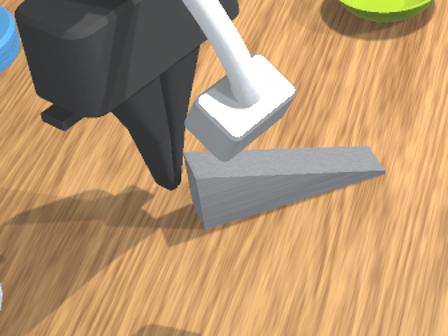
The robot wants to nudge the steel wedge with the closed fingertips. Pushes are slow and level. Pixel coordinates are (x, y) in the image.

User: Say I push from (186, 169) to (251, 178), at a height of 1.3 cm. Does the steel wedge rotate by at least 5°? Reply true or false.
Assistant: true
